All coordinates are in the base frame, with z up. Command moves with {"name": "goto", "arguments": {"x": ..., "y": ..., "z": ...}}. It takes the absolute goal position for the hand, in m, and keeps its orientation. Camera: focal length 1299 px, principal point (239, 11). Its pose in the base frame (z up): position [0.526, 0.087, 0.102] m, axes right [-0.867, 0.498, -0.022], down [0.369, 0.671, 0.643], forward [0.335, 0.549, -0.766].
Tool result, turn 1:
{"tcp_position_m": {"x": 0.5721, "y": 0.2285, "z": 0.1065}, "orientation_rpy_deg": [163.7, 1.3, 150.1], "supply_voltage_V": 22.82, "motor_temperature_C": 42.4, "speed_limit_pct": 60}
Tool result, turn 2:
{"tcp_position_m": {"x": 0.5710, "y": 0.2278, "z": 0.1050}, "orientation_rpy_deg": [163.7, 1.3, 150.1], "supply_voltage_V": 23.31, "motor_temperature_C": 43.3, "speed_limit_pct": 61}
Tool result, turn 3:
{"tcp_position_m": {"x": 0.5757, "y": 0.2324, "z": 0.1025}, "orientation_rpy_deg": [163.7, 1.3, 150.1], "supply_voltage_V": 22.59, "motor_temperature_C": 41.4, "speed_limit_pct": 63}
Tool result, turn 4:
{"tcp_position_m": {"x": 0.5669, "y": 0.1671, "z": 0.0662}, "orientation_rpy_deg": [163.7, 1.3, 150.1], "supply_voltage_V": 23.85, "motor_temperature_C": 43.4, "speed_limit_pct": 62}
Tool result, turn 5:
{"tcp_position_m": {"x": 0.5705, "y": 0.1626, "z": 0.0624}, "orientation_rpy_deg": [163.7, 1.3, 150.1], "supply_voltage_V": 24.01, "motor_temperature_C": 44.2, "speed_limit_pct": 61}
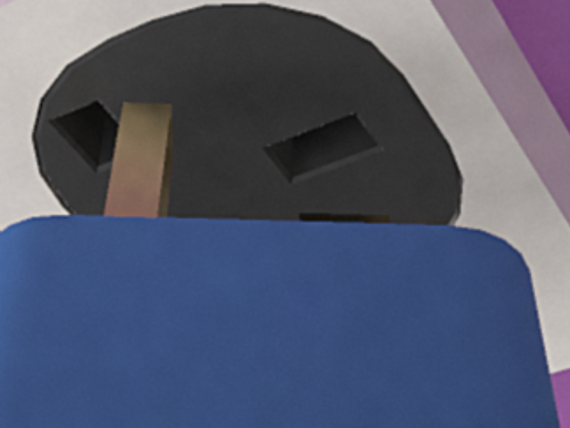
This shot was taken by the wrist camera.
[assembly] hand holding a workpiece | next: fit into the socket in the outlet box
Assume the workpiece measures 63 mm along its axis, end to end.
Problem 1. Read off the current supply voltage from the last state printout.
24.01 V
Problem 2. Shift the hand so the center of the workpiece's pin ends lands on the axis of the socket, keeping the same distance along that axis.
{"name": "goto", "arguments": {"x": 0.5705, "y": 0.1609, "z": 0.0624}}
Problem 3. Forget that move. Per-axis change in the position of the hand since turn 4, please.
{"x": 0.0036, "y": -0.0045, "z": -0.0038}
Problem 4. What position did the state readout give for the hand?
{"x": 0.5705, "y": 0.1626, "z": 0.0624}
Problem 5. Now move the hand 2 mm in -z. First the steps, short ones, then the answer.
Now at {"x": 0.5705, "y": 0.1626, "z": 0.0624}
Move by {"x": 0.0000, "y": 0.0000, "z": -0.0020}
x: 0.5705 + 0.0000 = 0.5705
y: 0.1626 + 0.0000 = 0.1626
z: 0.0624 - 0.0020 = 0.0604
=> {"name": "goto", "arguments": {"x": 0.5705, "y": 0.1626, "z": 0.0604}}
